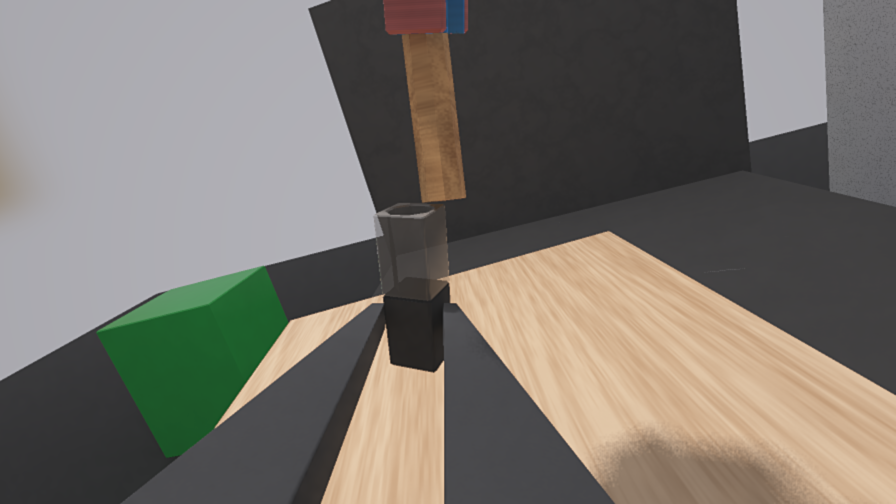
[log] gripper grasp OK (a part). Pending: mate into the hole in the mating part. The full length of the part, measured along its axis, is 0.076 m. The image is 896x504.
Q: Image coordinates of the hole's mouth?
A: (410,209)
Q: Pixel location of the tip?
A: (444,200)
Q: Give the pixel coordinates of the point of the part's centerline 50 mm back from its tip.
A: (427,53)
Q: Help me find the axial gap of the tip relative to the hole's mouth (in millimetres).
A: 2 mm
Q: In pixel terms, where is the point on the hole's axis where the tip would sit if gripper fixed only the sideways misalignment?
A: (409,204)
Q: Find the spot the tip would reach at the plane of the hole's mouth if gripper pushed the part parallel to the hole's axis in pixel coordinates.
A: (444,205)
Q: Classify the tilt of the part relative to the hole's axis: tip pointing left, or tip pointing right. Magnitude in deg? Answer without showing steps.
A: Right, 3°
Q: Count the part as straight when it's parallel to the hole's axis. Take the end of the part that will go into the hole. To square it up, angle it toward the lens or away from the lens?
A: Away from the lens
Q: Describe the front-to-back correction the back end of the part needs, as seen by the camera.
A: Leaning toward the camera
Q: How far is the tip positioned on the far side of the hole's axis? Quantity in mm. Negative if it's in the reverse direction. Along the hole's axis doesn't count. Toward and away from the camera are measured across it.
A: +3
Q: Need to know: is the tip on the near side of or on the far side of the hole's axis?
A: Far side
